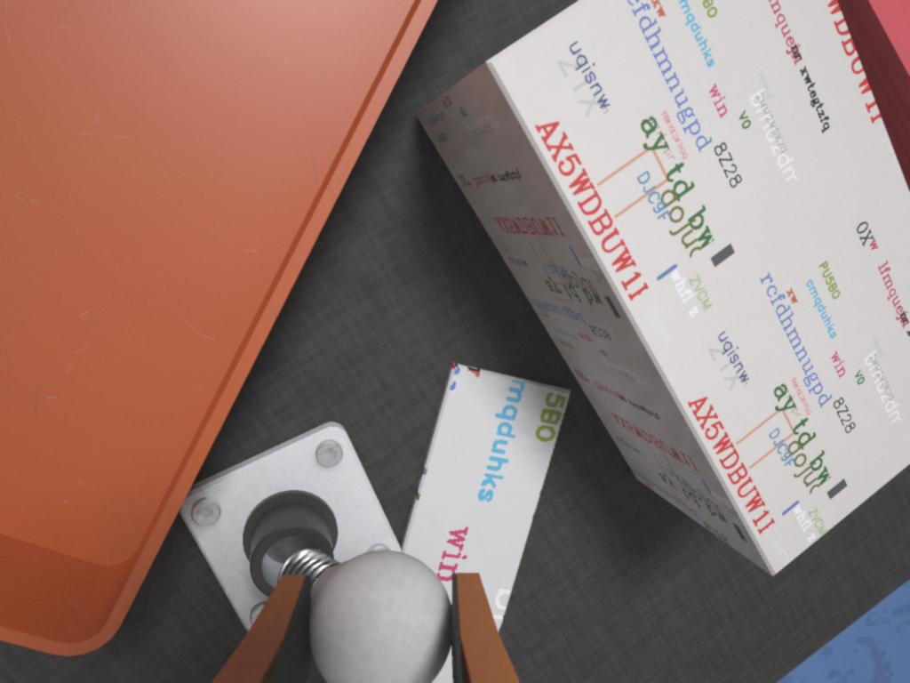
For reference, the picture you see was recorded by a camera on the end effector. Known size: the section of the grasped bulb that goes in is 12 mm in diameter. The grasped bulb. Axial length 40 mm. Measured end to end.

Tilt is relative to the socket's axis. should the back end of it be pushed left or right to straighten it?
left
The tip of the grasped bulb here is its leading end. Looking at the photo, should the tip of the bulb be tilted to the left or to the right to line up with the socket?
To the right.
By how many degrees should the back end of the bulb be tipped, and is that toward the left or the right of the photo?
30°, toward the left.
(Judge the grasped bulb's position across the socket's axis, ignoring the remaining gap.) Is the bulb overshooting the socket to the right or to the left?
right
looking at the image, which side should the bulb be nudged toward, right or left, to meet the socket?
left
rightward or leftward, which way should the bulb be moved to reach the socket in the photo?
leftward
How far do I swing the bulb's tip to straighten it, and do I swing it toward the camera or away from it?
2°, toward the camera
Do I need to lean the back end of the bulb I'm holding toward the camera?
No.
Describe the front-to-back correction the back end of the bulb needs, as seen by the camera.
Leaning away from the camera
